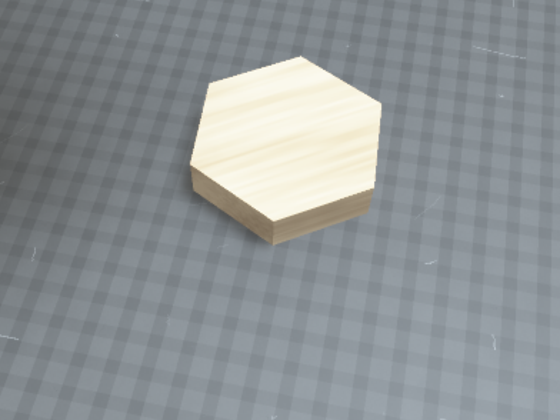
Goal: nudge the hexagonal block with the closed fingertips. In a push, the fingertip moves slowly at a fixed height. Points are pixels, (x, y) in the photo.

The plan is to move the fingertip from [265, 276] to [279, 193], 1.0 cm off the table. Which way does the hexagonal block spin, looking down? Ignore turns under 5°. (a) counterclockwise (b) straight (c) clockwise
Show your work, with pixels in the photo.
In the photo, it goes mostly up.
The center of mass is at [287, 147].
The push's line passes through the center of mass.
Pushing up, through the center of mass, slides it with almost no turn.
Answer: b
